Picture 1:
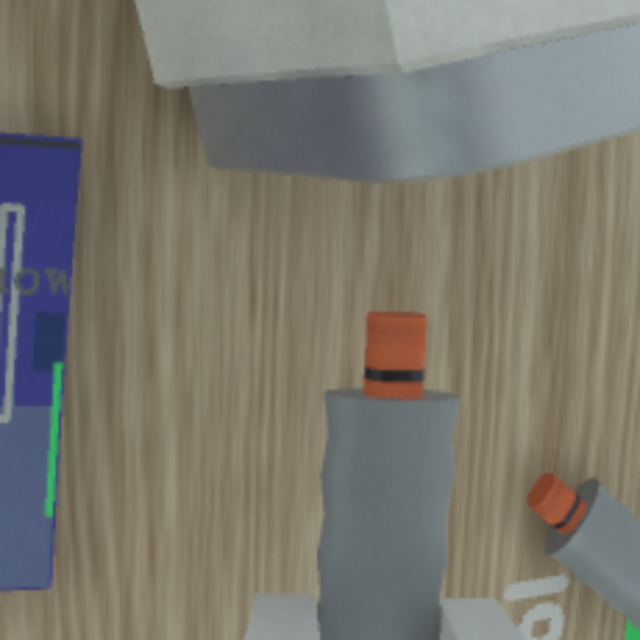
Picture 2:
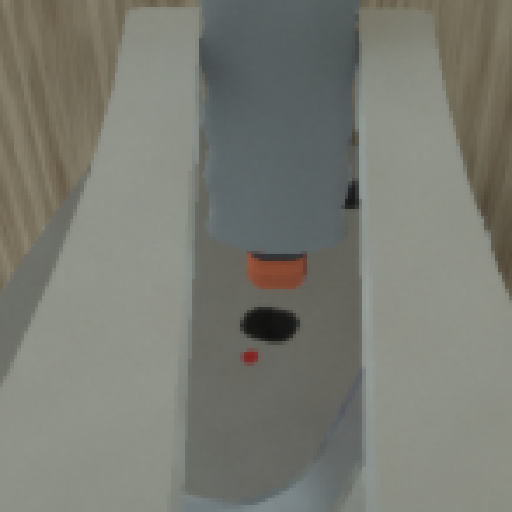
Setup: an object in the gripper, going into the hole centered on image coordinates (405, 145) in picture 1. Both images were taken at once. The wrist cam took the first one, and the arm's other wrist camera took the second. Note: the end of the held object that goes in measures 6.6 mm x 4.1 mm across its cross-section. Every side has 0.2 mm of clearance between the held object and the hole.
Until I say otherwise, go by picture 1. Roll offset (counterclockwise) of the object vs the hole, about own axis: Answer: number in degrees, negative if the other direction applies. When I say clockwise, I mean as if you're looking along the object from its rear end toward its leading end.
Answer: 23
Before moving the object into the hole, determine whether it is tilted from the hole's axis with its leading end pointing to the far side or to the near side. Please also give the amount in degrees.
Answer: far side, 7 deg
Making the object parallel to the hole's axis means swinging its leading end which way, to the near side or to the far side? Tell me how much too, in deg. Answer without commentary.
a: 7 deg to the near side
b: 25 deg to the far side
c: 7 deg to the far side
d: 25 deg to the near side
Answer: a
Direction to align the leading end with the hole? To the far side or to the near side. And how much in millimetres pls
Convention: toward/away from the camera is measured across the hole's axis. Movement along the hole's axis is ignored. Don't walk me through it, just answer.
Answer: far side, 6.9 mm
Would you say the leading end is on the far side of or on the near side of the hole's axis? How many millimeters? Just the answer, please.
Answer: near side, 6.9 mm
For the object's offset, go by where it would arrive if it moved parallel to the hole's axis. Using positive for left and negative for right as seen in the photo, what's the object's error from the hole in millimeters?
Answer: +4.4 mm
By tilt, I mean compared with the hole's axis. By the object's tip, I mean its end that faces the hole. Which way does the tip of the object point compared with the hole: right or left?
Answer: Right
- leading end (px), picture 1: (397, 314)
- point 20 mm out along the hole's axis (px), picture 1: (437, 317)
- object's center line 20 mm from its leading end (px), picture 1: (387, 492)
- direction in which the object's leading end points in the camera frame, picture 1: [0.02, -0.96, -0.28]
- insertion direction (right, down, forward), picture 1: [-0.22, -0.90, -0.36]
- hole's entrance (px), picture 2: (269, 324)
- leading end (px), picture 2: (276, 275)
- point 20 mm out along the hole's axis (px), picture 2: (229, 219)
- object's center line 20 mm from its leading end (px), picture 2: (277, 166)
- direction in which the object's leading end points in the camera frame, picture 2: [0.01, 0.67, 0.75]
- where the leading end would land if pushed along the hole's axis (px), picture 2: (308, 361)
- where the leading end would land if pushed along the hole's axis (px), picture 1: (367, 162)
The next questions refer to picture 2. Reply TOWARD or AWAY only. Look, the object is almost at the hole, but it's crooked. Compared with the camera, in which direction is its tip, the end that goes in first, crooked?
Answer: AWAY
